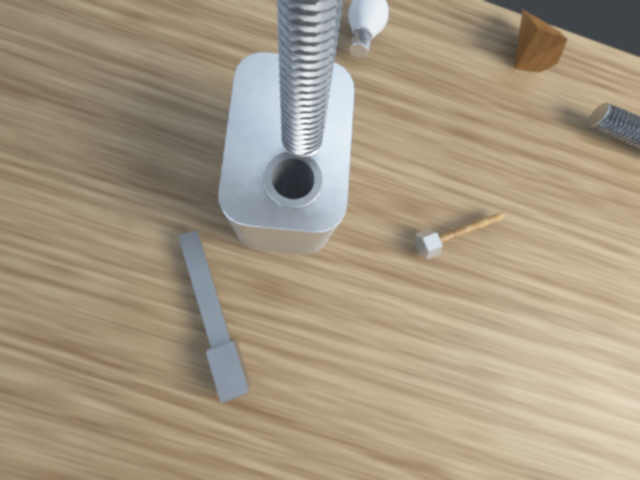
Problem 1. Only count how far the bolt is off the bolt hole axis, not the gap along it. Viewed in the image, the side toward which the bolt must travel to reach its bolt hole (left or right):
Left

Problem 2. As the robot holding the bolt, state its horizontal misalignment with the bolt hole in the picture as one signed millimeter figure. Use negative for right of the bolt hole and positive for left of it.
-1.7 mm

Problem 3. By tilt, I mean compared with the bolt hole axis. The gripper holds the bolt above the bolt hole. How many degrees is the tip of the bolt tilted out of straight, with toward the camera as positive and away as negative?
+10°

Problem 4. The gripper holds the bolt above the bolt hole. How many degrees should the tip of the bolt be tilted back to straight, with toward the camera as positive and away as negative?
-10°

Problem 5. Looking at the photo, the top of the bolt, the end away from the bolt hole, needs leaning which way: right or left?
right

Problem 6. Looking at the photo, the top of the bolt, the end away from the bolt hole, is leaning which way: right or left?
left

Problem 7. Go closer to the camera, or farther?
Closer.

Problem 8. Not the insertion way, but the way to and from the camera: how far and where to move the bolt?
12.6 mm closer to the camera

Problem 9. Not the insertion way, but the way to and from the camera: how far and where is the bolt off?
12.6 mm too far from the camera
